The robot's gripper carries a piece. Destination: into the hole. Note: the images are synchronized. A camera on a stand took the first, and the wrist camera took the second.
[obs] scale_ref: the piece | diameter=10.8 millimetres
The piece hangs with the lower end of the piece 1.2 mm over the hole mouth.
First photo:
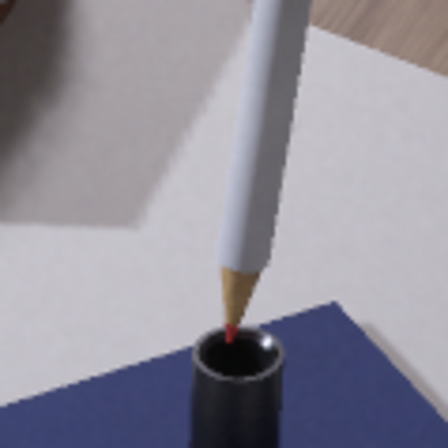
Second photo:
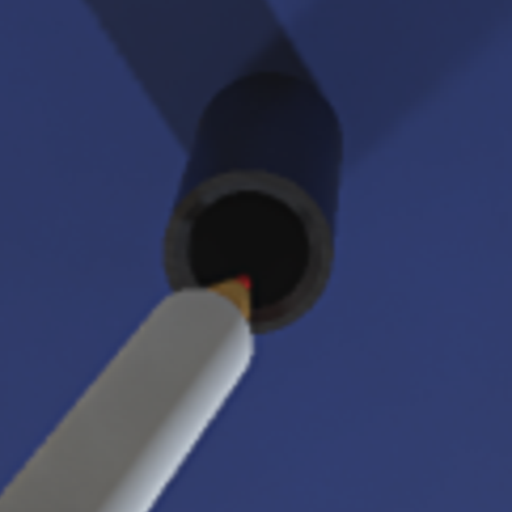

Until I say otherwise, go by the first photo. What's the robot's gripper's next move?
Swing the piece's back end 6° to the left and 9° nearer to the camera, pivoting on its leading end. Move the piece 0.19 cm to the right and 0.20 cm nearer to the camera. Then slide it straight in.
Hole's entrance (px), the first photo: [238, 353]
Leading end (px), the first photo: [229, 341]
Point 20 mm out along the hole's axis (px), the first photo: [241, 272]
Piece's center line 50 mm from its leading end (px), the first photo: [265, 117]
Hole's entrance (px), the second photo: [247, 254]
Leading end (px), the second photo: [243, 281]
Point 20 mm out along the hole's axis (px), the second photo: [236, 313]
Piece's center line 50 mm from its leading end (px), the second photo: [110, 457]
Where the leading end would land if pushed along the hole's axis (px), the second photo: [244, 278]
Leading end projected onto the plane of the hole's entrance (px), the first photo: [229, 346]
